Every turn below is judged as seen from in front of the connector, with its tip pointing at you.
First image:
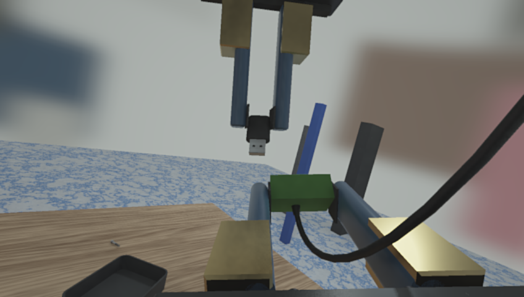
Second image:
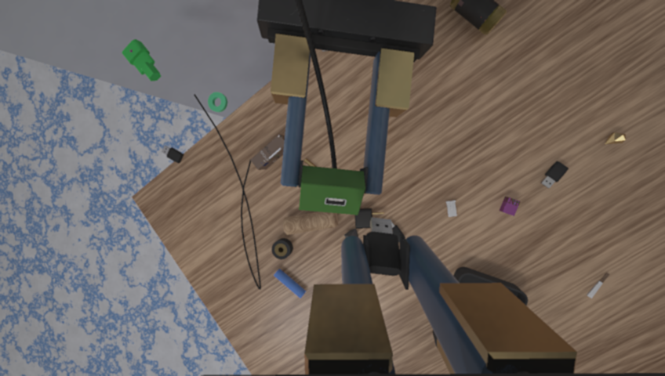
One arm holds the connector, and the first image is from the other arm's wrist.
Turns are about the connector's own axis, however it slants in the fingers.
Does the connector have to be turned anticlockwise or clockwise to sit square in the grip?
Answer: Clockwise
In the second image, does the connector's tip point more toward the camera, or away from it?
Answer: Away
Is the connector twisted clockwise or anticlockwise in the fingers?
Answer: Anticlockwise
